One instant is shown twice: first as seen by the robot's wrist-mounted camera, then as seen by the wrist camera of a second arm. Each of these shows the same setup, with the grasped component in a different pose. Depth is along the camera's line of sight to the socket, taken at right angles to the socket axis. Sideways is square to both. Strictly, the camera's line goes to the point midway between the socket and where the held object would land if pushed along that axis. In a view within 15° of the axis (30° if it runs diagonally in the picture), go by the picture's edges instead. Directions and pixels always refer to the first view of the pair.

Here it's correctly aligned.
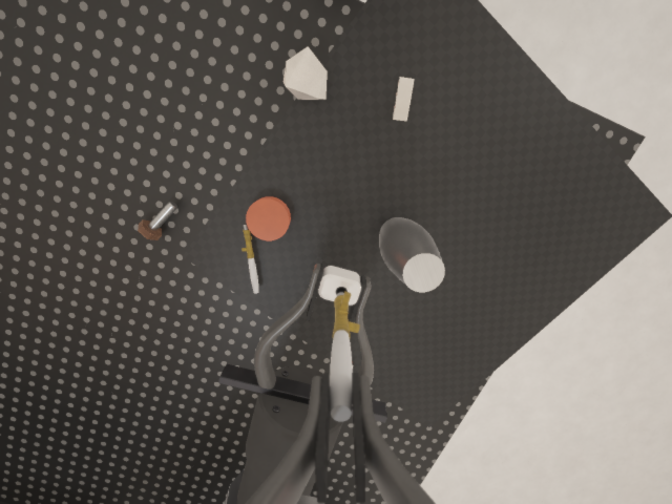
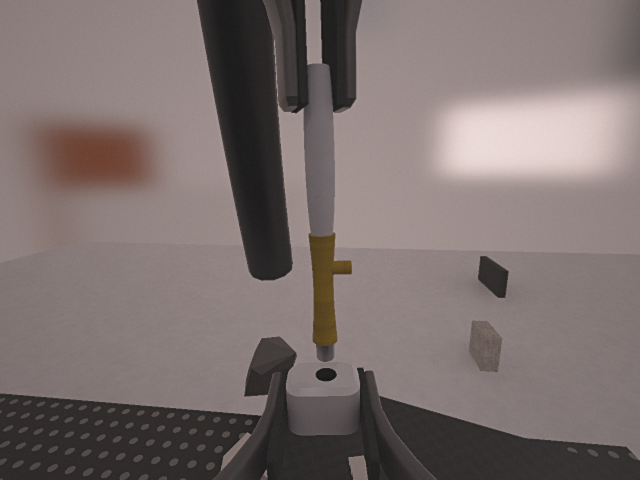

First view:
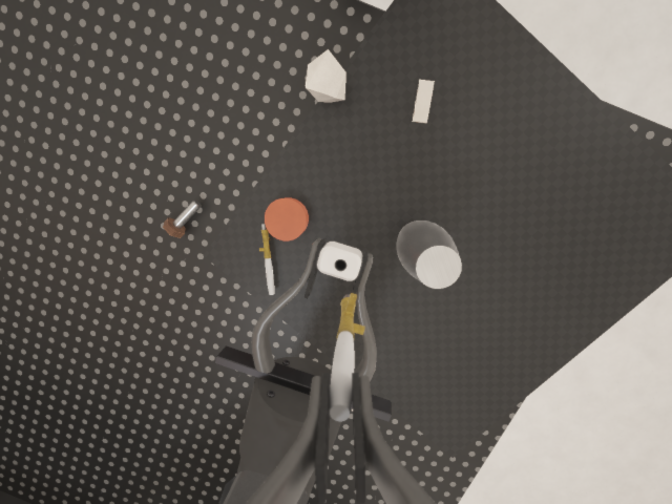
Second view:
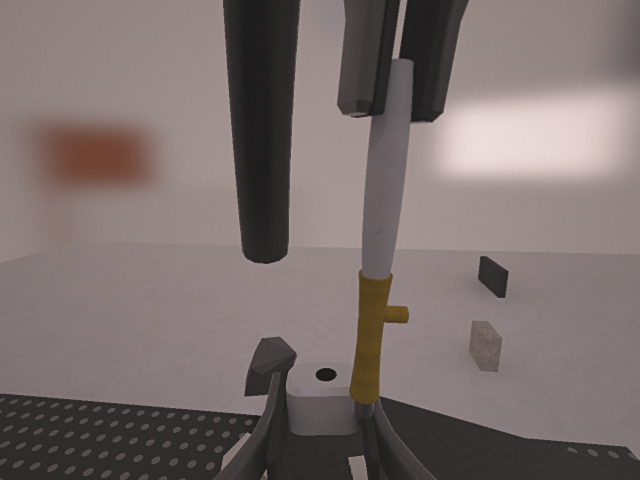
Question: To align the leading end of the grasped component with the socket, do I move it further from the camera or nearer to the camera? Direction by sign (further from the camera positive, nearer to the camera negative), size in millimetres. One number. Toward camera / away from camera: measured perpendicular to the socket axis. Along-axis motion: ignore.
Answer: -17.3
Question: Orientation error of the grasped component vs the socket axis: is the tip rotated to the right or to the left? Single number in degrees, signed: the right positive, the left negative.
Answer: -4
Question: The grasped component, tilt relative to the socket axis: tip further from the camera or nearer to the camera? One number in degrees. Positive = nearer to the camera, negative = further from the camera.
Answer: 4
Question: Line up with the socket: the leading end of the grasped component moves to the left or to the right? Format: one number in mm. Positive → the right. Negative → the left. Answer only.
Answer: -10.1
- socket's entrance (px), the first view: (340, 265)

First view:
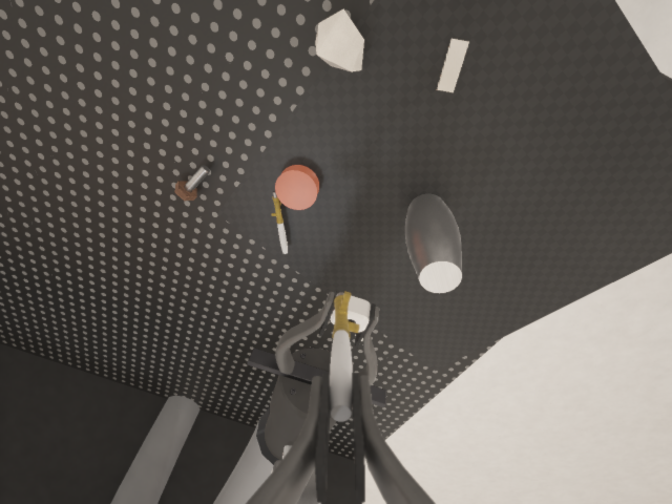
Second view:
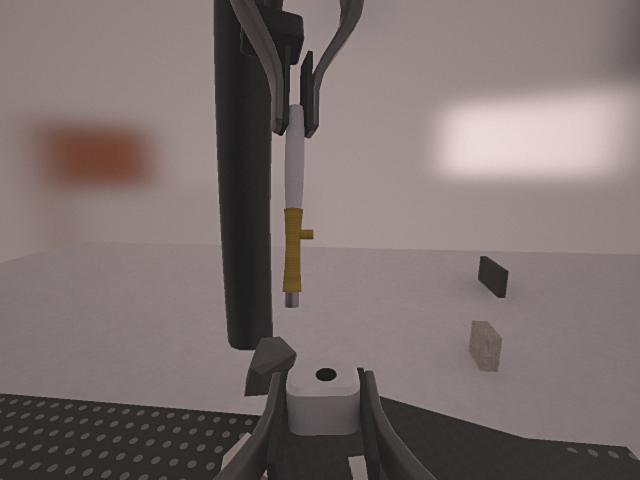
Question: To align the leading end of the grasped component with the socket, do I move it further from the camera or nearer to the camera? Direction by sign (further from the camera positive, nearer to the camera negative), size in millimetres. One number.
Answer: 31.4
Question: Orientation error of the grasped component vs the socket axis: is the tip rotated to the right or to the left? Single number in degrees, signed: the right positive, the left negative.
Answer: -5
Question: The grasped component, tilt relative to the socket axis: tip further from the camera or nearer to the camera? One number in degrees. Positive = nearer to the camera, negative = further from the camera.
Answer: -18
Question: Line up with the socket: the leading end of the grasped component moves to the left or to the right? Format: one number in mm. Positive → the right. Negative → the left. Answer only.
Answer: 8.2
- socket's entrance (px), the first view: (350, 323)

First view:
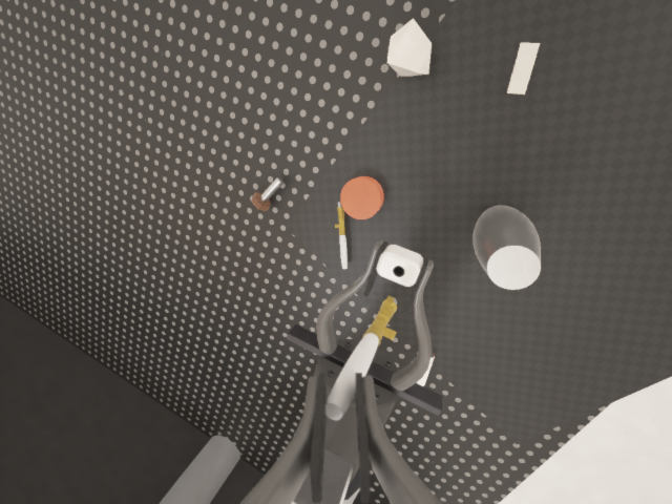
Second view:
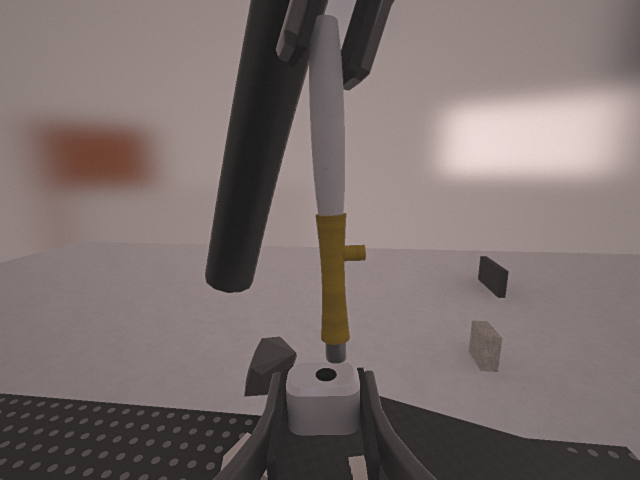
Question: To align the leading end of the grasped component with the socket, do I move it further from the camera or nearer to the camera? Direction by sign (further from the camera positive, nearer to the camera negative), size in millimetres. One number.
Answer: -11.8
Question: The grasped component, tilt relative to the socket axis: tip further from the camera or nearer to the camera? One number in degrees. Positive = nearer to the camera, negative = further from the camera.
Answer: -2
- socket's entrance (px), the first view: (398, 271)
